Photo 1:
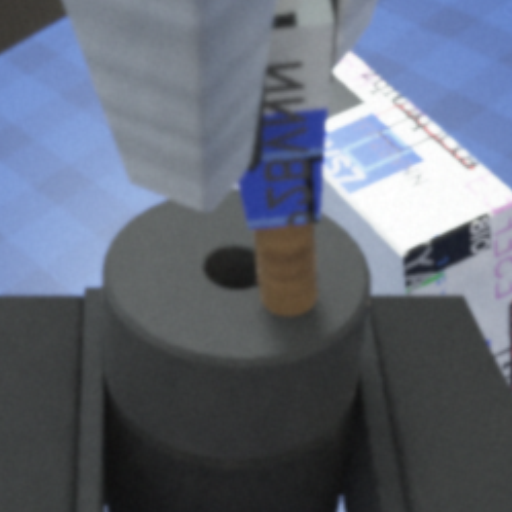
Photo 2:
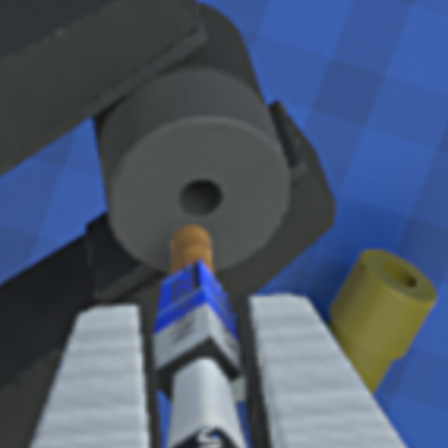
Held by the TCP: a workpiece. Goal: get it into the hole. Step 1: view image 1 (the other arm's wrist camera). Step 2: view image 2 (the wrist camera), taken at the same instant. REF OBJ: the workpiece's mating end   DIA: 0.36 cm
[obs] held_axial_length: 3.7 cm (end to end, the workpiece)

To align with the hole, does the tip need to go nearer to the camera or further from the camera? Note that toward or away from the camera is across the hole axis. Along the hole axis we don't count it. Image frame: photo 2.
nearer
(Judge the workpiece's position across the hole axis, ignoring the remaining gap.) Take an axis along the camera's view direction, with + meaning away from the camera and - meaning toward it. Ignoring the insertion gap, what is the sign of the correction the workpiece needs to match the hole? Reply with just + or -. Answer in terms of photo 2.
-
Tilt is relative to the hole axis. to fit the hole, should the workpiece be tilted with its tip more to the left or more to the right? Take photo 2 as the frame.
left
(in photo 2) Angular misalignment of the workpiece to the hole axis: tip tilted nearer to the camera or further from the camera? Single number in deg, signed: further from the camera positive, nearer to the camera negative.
6
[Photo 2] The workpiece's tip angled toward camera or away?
away
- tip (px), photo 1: [289, 296]
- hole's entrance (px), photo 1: [236, 267]
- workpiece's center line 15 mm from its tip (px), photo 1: [273, 98]
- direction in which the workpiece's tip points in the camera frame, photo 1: [0.13, 0.73, 0.67]
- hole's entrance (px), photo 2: [200, 199]
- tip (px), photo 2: [190, 242]
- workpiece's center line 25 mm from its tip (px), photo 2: [203, 410]
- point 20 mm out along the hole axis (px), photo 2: [236, 342]
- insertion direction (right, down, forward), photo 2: [-0.19, -0.35, 0.92]
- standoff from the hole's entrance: 0.4 mm
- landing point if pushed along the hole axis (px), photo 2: [189, 239]
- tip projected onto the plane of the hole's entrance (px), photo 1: [288, 300]
